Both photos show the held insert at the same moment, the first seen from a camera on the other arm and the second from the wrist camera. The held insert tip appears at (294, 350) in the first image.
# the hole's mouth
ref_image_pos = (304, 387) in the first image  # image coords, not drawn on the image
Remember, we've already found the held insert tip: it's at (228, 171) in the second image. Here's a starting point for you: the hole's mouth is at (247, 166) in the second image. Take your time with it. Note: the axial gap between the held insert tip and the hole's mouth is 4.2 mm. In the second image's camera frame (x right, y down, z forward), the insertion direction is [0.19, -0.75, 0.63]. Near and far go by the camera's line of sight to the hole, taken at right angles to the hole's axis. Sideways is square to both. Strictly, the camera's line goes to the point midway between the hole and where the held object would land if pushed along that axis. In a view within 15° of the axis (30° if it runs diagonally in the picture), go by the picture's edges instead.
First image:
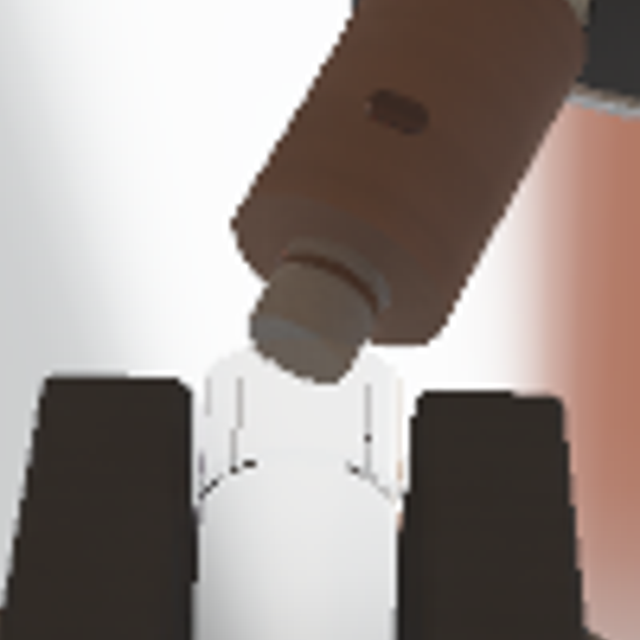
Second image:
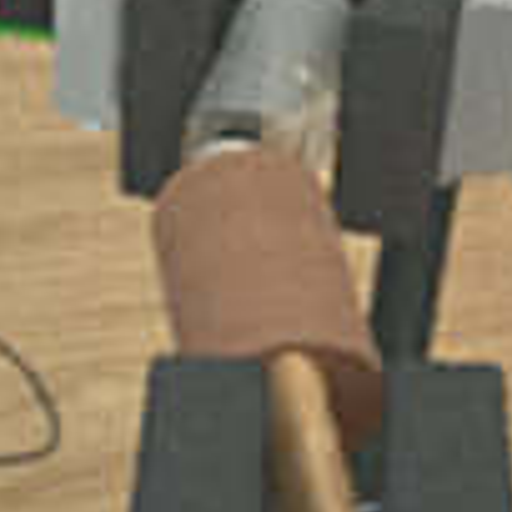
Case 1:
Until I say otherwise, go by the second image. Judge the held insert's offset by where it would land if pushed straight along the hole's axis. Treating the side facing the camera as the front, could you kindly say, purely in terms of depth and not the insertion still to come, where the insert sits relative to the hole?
In front of it
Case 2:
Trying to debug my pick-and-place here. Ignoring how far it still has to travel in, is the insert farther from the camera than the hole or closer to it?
Closer
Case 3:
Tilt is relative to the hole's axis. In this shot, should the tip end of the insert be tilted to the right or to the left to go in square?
It should be tilted to the right.
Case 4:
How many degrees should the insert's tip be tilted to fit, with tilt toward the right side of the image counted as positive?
23°
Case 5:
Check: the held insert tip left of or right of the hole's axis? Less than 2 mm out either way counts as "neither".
neither
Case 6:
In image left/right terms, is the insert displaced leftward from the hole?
Yes
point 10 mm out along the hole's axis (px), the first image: (309, 257)
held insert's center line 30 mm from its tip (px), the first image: (476, 27)
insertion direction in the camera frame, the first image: [-0.03, 0.91, -0.41]
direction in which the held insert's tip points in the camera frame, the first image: [-0.43, 0.82, -0.37]
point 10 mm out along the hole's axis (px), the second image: (220, 233)
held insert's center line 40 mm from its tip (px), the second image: (312, 496)
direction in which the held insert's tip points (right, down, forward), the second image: [-0.23, -0.76, 0.60]
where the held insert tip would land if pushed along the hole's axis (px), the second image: (239, 144)
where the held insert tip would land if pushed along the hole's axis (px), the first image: (292, 405)
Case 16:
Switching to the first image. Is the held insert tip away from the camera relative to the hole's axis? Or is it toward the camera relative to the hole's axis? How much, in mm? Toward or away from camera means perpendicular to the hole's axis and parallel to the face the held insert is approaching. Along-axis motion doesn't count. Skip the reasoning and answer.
away, 2.5 mm
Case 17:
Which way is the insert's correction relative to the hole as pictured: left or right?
Right
